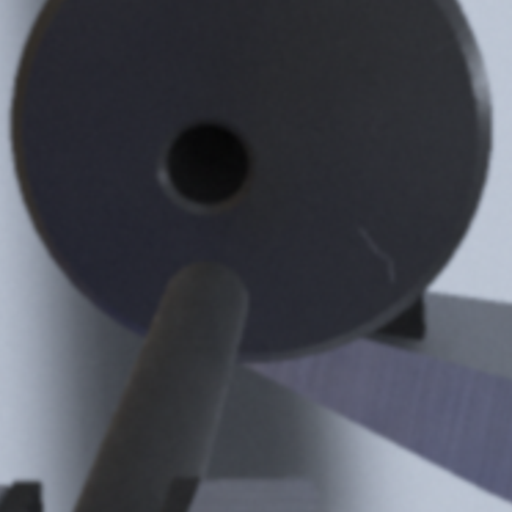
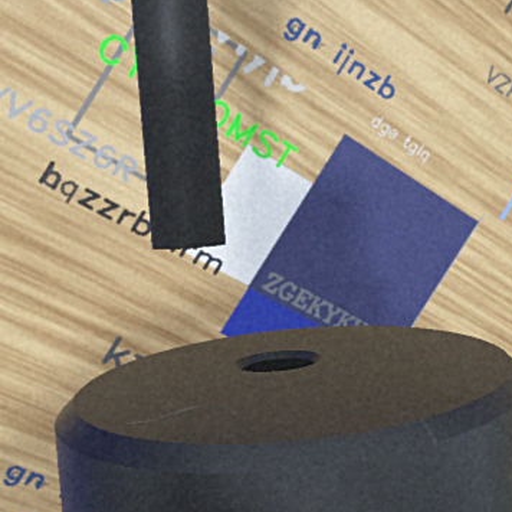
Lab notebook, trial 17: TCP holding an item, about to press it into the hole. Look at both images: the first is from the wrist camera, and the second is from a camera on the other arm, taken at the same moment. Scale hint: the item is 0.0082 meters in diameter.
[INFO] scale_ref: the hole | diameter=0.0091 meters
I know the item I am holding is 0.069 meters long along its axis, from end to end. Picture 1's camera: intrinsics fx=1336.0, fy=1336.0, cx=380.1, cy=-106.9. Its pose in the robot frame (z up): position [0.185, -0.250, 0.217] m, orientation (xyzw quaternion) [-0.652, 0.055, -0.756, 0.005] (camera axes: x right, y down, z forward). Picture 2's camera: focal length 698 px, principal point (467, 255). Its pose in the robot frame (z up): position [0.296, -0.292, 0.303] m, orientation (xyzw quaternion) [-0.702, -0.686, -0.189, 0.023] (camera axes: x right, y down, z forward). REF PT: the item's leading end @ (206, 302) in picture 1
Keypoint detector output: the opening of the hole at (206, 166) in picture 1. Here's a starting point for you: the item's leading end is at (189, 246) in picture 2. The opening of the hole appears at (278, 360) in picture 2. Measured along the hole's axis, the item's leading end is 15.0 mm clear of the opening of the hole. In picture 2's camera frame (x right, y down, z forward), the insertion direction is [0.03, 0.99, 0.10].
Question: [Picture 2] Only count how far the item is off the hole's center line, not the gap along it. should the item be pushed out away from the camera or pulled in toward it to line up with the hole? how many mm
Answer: pushed out away from the camera, 0.6 mm

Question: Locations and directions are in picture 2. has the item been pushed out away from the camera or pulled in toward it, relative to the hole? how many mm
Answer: pulled in toward the camera, 0.6 mm
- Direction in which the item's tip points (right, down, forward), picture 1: [0.00, -0.09, 1.00]

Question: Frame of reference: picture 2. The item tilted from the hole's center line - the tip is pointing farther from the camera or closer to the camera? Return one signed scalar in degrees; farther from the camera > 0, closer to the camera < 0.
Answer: -1
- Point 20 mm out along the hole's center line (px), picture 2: (269, 201)
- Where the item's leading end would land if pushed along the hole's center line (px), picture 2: (198, 369)

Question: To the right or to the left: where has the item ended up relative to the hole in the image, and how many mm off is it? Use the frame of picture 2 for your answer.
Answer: To the left, 9.4 mm

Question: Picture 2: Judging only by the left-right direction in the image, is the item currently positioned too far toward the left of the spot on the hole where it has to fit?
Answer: Yes
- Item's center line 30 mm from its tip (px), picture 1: (153, 457)
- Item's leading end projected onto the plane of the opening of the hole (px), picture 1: (222, 249)
